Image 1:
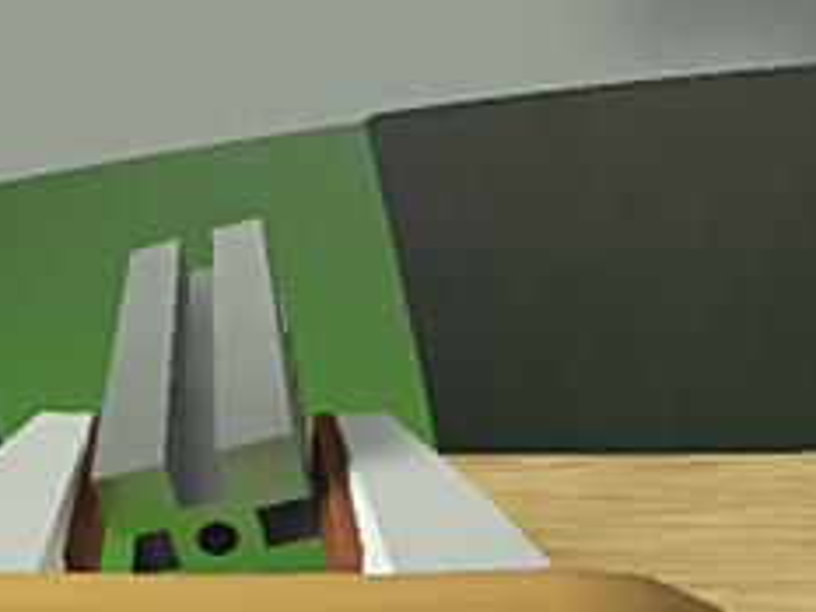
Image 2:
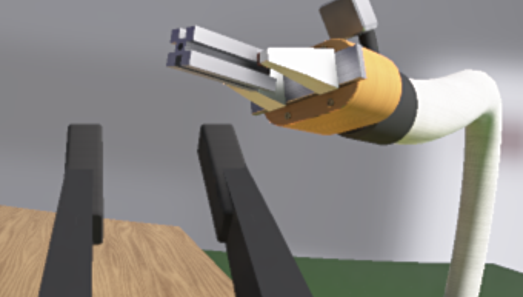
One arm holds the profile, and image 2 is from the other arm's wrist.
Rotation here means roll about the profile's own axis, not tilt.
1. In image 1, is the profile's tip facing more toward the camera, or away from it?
away
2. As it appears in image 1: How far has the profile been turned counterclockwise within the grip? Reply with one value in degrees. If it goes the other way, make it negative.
15
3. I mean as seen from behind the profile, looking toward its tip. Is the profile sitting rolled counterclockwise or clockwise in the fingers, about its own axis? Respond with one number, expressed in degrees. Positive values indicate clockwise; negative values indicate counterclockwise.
-15
